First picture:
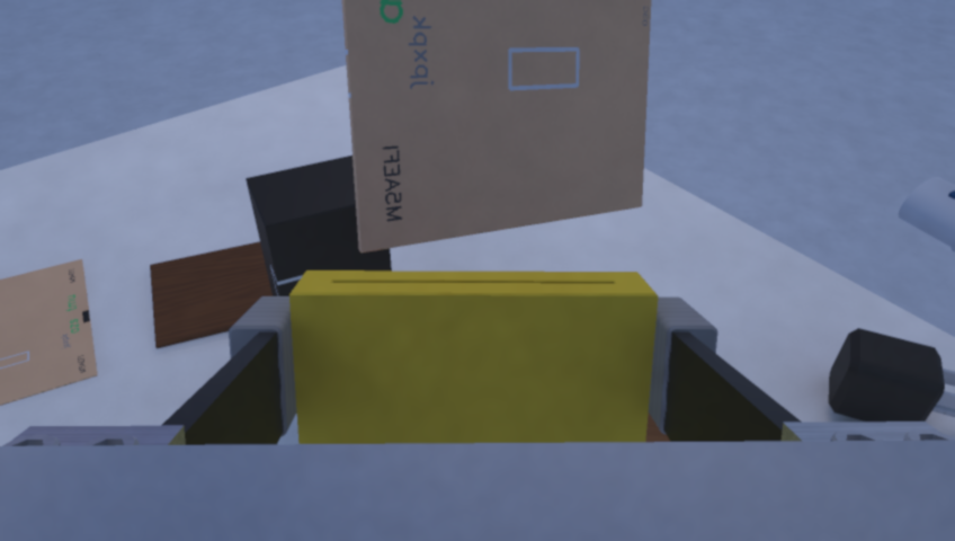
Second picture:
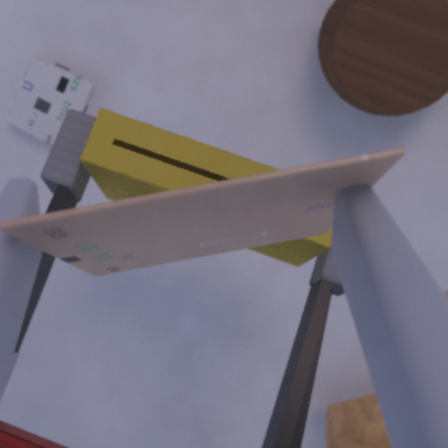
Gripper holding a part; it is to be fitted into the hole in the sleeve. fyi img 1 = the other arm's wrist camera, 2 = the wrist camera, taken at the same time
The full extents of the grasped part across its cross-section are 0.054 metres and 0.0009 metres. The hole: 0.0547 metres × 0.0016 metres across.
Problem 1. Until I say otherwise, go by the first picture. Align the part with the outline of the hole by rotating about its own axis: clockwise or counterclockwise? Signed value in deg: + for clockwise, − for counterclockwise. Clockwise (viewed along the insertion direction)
30

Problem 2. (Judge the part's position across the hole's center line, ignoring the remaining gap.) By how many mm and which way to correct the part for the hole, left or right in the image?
7.3 mm left

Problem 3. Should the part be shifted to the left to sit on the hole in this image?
Yes

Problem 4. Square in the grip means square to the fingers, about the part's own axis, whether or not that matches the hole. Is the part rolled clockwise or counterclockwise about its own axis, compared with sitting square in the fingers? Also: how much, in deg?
counterclockwise, 10 degrees

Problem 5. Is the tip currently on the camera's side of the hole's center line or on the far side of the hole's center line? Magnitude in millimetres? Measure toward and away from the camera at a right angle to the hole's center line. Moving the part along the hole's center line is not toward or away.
camera's side, 19.8 mm

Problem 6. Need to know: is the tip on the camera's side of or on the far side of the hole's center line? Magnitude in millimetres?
camera's side, 19.8 mm
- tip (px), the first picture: (516, 227)
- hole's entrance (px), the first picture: (474, 281)
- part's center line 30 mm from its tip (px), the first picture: (515, 30)
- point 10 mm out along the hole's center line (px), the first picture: (475, 231)
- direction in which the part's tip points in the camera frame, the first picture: [0.02, 0.96, 0.28]
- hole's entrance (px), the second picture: (212, 175)
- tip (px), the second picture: (209, 253)
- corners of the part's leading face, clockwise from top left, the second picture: (101, 271), (318, 231), (318, 235), (101, 275)
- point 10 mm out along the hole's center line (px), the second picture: (213, 168)
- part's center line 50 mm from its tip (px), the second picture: (205, 224)
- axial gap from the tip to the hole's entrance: 15.5 mm
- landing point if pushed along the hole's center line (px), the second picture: (208, 258)
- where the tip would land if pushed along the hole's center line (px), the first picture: (514, 317)

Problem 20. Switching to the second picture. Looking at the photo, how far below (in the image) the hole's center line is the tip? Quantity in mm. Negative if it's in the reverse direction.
21.1

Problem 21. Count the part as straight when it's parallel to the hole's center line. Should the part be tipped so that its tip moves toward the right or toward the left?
Its tip should move toward the left.

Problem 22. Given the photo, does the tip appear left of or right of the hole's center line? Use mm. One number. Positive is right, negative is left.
-1.1

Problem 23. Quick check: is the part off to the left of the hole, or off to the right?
It's off to the left.
